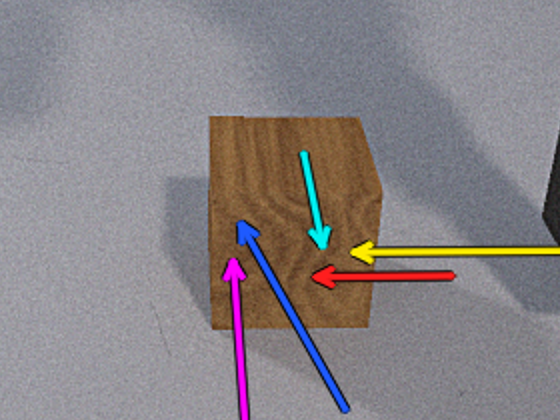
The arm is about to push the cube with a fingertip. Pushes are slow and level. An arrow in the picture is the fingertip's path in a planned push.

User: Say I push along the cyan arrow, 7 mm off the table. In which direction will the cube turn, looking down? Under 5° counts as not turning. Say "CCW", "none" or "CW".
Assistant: CW
